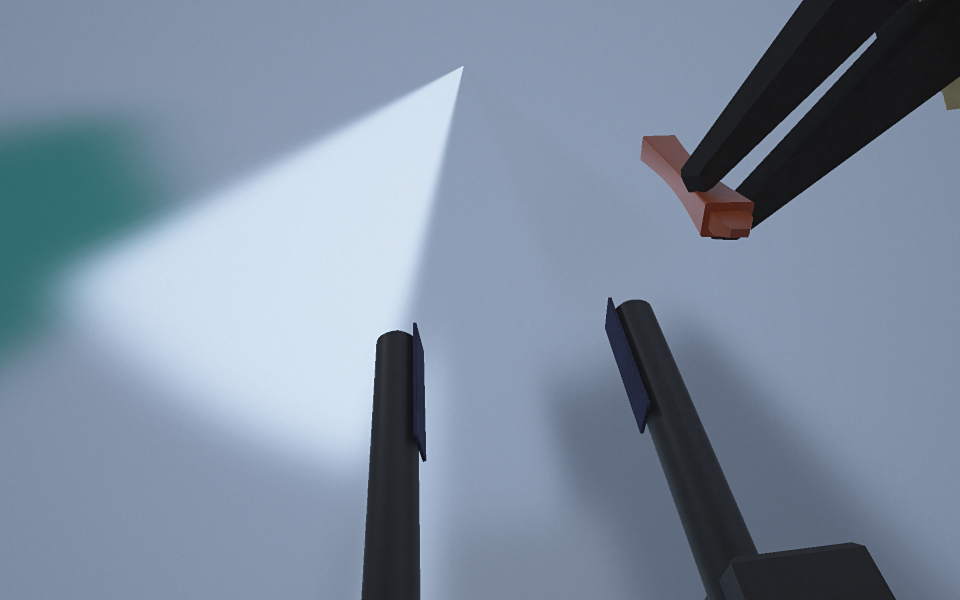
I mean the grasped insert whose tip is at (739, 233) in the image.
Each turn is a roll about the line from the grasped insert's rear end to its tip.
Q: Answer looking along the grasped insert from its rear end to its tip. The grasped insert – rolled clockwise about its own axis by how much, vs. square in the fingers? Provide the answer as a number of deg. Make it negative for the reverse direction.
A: -31
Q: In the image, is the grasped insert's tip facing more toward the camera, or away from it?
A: toward
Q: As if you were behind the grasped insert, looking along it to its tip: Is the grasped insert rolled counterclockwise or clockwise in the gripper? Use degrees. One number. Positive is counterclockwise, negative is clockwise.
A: 31
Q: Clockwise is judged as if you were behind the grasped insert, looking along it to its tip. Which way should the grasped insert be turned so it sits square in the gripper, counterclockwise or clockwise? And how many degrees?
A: clockwise, 31°
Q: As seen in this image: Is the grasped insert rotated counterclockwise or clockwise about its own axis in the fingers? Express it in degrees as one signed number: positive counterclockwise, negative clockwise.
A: -31
